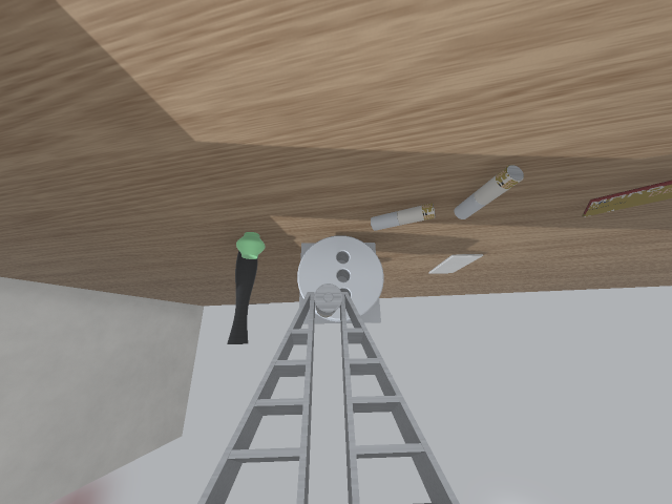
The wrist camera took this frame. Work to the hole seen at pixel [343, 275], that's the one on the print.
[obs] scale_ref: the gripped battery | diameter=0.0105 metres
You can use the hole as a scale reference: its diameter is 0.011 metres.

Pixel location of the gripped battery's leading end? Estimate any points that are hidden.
[325, 307]
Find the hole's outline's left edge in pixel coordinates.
[336, 275]
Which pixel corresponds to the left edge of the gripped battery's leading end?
[316, 307]
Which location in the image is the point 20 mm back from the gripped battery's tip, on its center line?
[326, 304]
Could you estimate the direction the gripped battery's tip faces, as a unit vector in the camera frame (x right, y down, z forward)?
[-0.06, 0.31, 0.95]
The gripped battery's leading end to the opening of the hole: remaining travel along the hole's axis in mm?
Can't tell exactly when looking along the axis: about 51 to 70 mm. A look from the side would help.
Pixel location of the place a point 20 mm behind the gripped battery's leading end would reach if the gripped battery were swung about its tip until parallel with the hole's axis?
[325, 303]
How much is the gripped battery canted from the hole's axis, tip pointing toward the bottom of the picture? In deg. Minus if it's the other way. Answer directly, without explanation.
-1
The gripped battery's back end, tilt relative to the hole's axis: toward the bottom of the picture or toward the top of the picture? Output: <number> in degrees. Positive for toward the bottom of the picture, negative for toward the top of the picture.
1
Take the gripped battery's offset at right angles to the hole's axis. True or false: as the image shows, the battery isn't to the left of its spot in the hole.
False
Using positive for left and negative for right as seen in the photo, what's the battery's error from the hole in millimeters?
+13.5 mm
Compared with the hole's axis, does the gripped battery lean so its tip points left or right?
left
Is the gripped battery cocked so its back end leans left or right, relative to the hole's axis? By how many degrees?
right, 2°
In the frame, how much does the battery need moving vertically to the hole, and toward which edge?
31.0 mm, toward the top edge
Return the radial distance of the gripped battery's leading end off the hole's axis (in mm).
33.8 mm
